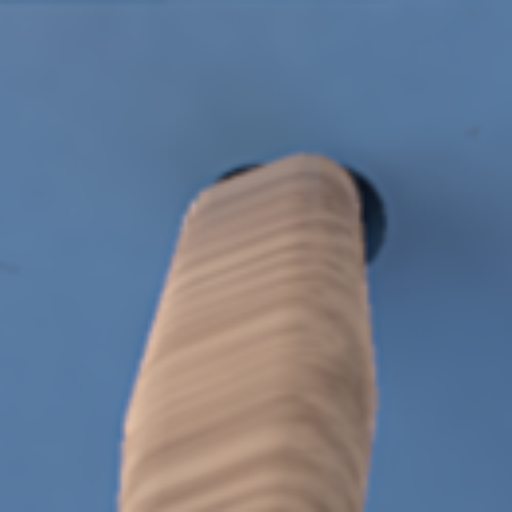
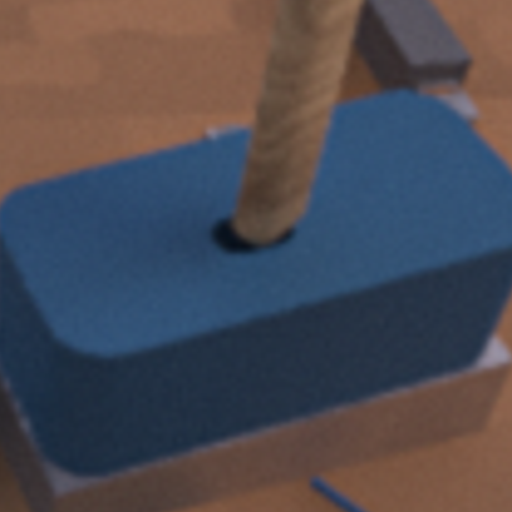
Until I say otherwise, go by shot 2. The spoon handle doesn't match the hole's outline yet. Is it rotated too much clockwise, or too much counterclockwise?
It's rotated too much counterclockwise.

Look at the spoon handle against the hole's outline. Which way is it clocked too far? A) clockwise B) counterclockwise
B

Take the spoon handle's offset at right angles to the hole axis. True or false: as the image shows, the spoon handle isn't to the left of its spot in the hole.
True

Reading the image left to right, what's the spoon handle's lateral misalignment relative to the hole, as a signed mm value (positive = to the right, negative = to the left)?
+2 mm
